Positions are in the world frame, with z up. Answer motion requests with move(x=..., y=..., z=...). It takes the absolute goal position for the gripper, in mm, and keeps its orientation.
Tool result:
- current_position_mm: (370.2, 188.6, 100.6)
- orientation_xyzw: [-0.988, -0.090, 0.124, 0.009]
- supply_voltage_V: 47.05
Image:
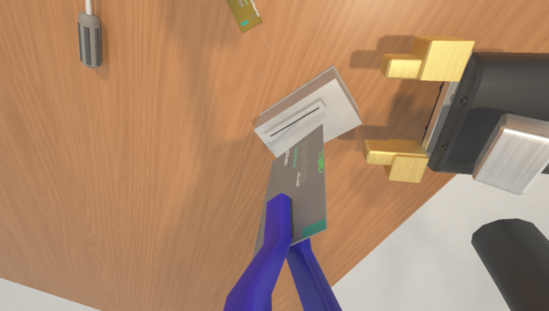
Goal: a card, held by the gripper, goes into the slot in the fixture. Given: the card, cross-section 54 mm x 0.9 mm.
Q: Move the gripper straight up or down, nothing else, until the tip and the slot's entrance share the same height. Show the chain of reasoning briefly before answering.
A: Now at (370.2, 188.6, 100.6)
Move by (0.0, 0.0, -39.8)
x: 370.2 + 0.0 = 370.2
y: 188.6 + 0.0 = 188.6
z: 100.6 - 39.8 = 60.8
So: move(x=370.2, y=188.6, z=60.8)
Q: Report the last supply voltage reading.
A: 47.05 V
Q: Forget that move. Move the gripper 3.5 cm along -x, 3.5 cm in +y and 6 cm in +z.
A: move(x=335.2, y=223.6, z=160.6)
